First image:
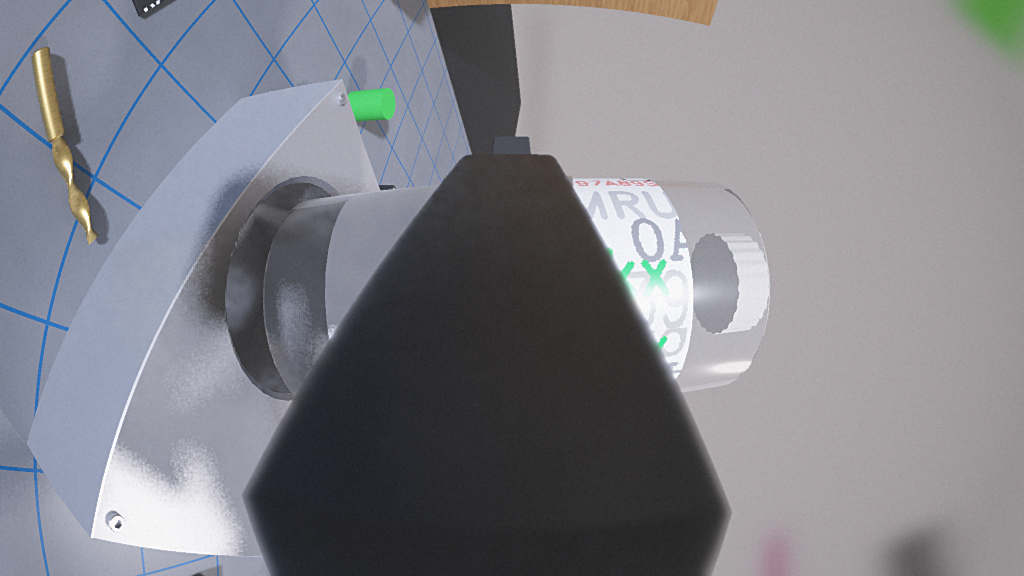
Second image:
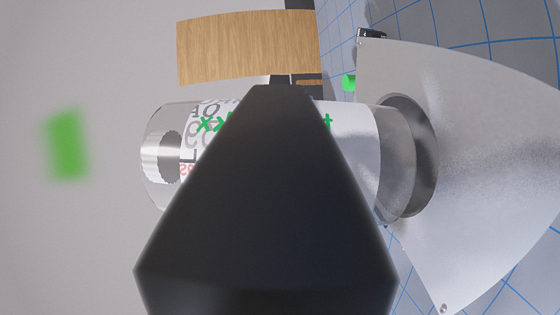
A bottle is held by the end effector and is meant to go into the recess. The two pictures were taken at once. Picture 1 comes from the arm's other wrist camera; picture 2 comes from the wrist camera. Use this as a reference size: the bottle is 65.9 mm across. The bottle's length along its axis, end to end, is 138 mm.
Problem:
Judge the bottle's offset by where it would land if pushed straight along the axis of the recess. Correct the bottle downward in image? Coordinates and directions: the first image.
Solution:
No

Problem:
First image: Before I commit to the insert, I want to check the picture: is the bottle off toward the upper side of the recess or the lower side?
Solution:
It's off toward the lower side in the picture.

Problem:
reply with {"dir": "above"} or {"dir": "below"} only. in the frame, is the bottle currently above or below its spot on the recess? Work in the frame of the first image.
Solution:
{"dir": "below"}

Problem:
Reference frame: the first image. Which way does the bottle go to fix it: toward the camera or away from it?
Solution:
Away from the camera, 4.4 mm.

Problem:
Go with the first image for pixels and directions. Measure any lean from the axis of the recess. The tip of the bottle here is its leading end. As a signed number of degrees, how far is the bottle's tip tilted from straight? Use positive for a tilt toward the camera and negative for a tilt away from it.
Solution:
+8°

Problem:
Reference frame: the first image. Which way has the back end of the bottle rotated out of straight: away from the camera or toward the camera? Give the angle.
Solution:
Away from the camera, 8°

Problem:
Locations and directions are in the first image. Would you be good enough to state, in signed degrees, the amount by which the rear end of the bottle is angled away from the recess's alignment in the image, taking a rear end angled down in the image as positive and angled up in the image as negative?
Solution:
-10°
